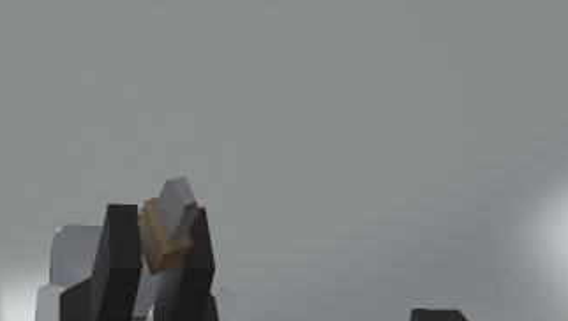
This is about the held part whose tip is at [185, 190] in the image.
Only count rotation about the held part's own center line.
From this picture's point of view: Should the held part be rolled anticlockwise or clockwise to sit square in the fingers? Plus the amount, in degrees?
Clockwise, 20°
